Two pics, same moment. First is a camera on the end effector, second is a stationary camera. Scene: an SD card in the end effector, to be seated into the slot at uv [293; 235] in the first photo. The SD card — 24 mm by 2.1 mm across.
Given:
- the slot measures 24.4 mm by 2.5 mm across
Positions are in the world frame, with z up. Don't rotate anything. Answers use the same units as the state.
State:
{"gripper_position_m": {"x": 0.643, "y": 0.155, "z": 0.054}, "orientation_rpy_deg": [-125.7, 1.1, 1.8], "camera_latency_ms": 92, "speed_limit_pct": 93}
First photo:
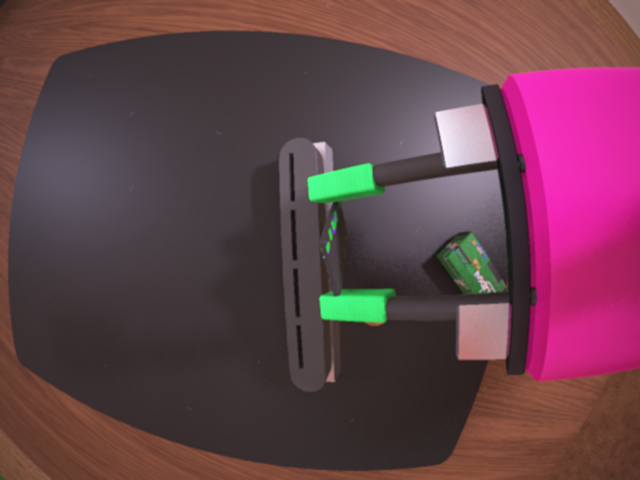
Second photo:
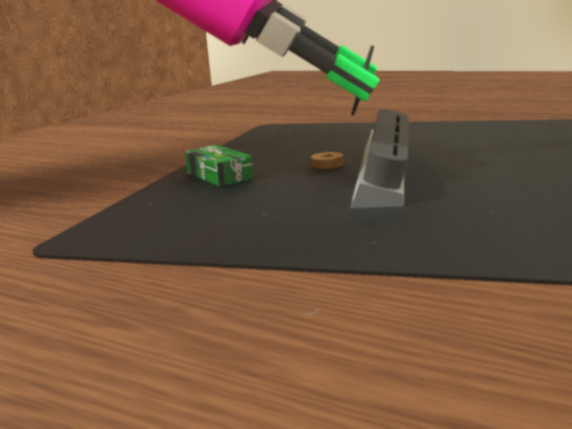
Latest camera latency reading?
92 ms
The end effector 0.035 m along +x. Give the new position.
{"x": 0.678, "y": 0.155, "z": 0.054}
